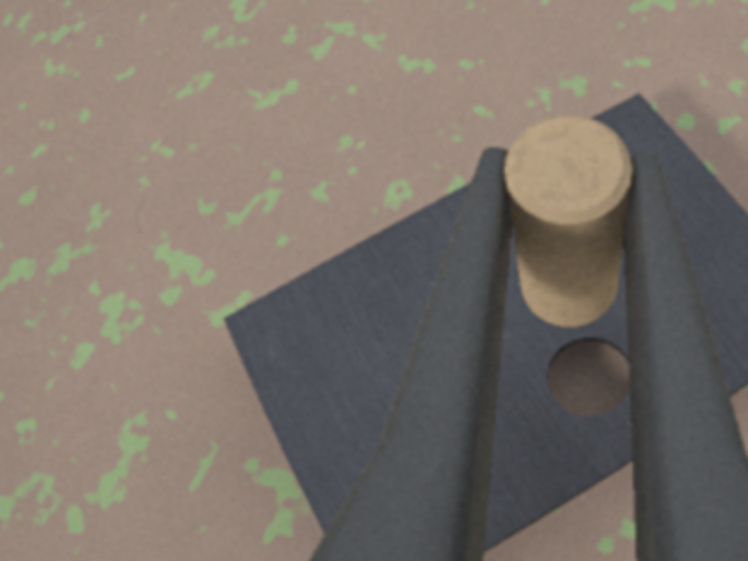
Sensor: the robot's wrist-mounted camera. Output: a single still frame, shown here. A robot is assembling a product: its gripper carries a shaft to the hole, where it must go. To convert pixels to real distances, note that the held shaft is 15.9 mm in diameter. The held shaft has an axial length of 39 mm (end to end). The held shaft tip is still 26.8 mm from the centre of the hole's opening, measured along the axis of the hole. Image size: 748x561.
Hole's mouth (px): (589,375)
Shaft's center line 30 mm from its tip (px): (568,196)
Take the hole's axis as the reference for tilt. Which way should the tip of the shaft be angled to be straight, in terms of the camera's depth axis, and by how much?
Toward the camera, 5.1°
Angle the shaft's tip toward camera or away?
toward
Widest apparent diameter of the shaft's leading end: 83 px
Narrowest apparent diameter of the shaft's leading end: 76 px
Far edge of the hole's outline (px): (585,337)
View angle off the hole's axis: 21.7 degrees
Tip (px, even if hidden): (569,283)
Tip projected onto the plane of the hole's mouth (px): (576,348)
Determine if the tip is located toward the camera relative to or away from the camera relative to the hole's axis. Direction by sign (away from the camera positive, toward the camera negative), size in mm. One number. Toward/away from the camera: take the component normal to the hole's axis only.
5.9
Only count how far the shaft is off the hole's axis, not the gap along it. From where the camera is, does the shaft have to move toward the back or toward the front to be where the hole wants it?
front
